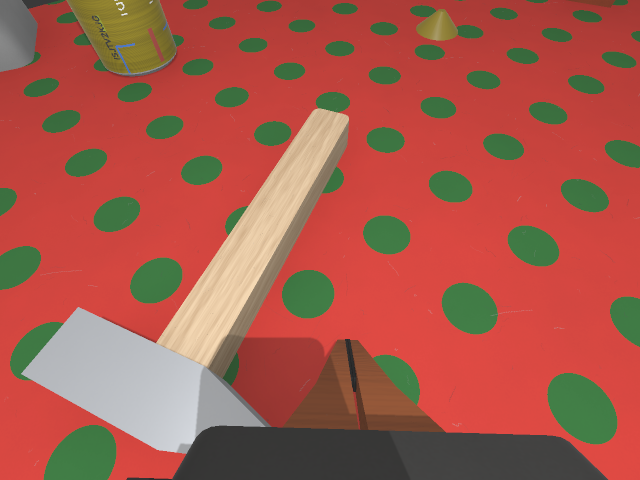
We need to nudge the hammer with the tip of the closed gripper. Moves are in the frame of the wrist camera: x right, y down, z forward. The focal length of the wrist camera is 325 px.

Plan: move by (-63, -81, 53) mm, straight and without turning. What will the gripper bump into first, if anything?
The hammer
